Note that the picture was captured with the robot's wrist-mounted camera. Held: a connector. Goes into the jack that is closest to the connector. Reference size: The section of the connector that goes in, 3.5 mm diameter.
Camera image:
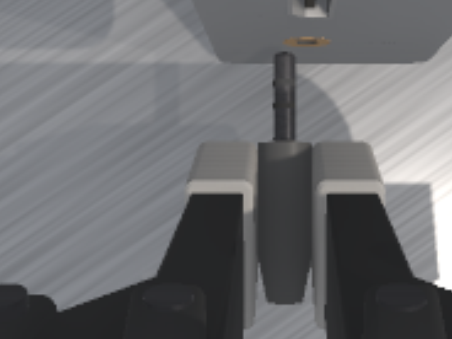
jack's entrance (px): x=306, y=42
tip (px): x=284, y=53
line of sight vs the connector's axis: 79.4°
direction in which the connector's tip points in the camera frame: [0.00, -0.99, 0.12]
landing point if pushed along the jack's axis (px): x=284, y=40
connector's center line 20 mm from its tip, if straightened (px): x=284, y=183
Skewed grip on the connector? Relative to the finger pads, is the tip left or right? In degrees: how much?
0.1° left
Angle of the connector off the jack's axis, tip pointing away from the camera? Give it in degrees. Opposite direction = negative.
0.0
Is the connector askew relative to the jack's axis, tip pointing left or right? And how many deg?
0.1° left
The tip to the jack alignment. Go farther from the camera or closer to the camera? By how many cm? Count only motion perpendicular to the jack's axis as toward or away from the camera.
0.2 cm farther
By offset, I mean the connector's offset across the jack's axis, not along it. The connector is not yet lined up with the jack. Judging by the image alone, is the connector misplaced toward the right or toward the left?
Toward the left
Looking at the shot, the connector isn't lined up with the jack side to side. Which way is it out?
Left
